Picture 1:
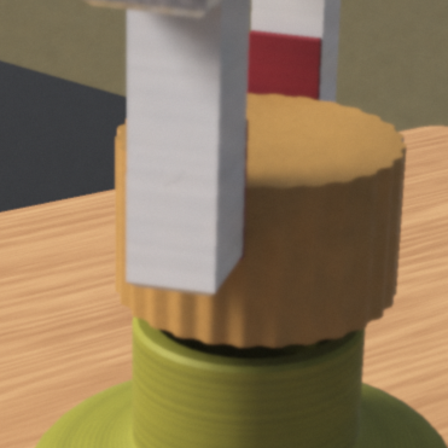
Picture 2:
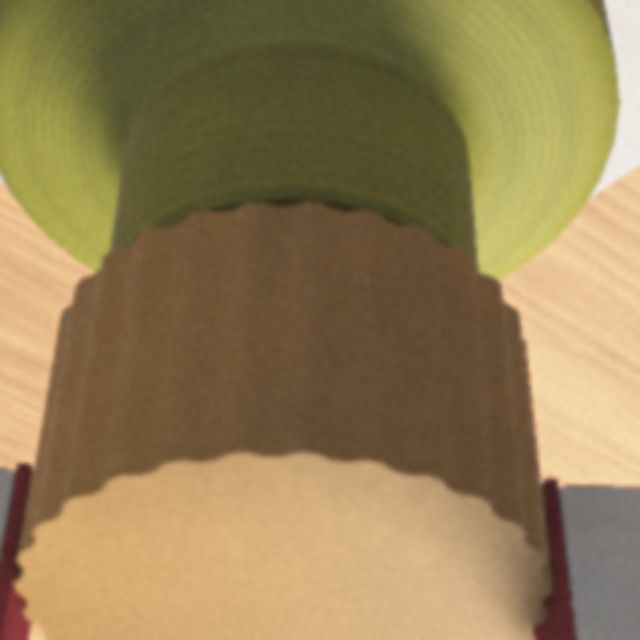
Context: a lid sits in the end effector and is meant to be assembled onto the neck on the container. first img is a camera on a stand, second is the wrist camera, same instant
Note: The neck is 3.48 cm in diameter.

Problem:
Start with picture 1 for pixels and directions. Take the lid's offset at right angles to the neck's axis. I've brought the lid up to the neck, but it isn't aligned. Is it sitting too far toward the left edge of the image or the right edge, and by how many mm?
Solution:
The right edge, 1.0 mm

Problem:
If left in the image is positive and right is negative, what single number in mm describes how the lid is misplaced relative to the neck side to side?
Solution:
-1.0 mm

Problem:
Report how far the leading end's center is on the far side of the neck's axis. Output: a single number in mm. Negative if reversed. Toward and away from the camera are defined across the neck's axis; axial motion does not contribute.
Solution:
-0.4

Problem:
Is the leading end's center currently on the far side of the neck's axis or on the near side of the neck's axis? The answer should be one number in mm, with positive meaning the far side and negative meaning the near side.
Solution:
-0.4
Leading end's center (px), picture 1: (258, 284)
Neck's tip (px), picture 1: (250, 315)
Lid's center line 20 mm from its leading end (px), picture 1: (262, 159)
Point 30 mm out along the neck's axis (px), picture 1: (256, 127)
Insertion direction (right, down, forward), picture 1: [-0.08, 0.94, 0.34]
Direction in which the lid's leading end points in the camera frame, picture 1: [-0.08, 0.94, 0.34]
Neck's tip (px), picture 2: (292, 322)
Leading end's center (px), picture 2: (292, 361)
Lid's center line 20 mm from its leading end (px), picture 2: (285, 562)
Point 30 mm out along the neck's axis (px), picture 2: (282, 623)
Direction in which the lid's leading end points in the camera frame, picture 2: [0.01, -0.73, 0.68]
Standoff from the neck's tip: 5.3 mm
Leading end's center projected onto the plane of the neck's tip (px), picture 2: (293, 315)
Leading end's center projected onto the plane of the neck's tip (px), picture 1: (256, 316)

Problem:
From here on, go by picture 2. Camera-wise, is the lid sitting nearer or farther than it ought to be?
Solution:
nearer
